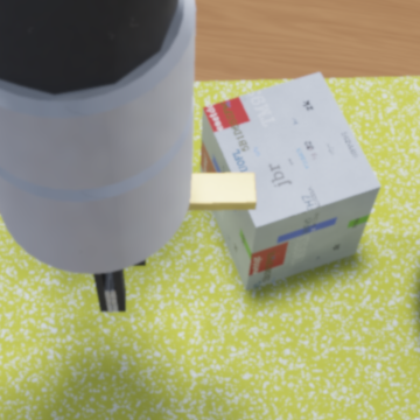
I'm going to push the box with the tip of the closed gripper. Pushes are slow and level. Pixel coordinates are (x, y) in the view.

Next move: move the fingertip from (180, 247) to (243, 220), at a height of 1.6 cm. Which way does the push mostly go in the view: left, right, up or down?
right

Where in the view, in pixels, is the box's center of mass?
(282, 183)

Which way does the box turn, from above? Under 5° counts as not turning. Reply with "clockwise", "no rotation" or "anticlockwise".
no rotation
